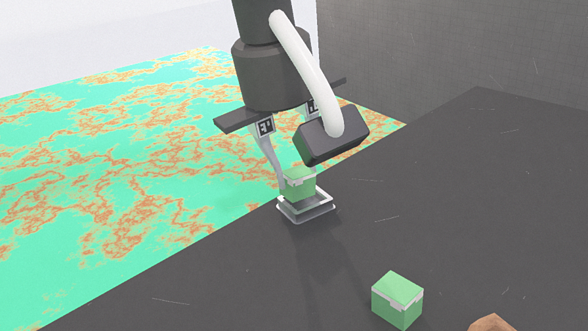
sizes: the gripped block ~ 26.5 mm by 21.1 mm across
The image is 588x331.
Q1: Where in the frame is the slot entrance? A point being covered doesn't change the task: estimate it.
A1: [304, 198]
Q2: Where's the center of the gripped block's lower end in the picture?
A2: [297, 194]
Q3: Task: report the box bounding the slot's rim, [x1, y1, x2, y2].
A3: [284, 186, 325, 210]
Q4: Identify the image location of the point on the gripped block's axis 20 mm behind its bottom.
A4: [297, 175]
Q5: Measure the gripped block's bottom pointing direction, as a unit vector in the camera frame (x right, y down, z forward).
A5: [-0.02, 0.89, 0.45]
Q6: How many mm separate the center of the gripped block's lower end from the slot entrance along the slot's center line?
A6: 1.8 mm
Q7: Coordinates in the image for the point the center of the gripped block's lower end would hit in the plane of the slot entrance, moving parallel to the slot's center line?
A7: [297, 196]
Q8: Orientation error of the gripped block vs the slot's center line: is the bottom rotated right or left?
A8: left
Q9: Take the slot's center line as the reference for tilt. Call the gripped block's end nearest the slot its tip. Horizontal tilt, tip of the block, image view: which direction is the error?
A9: Left
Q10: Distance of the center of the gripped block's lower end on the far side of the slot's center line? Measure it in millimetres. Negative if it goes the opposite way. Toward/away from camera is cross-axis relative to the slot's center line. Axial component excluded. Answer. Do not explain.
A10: 4.2
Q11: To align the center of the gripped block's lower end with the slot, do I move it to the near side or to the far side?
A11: near side
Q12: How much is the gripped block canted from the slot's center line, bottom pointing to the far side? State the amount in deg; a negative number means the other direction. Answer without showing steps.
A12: -3.5
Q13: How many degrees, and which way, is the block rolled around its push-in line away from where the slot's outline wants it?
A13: 5.4° counterclockwise.
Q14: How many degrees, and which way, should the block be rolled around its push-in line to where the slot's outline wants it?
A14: 5.4° clockwise.
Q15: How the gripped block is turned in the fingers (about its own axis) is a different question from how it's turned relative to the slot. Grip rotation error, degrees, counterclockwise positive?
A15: +5.4°
